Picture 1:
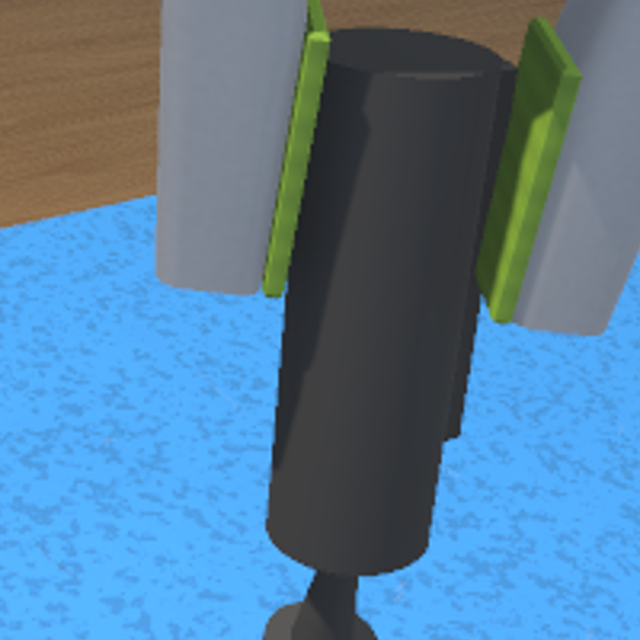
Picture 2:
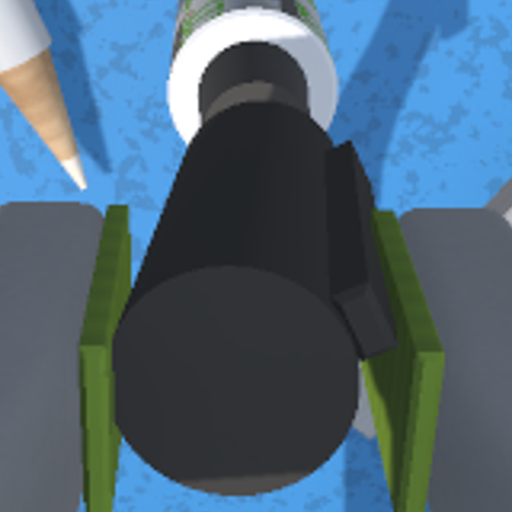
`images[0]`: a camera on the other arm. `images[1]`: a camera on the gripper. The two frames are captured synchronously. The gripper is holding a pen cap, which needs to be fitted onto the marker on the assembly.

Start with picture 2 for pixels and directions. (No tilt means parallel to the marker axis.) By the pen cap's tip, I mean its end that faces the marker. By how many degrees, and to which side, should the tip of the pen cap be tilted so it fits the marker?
4° to the left
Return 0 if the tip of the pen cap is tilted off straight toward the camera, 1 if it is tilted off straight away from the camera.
1
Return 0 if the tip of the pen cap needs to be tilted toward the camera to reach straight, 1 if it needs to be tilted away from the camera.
0
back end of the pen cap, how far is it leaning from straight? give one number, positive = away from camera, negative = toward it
-6°
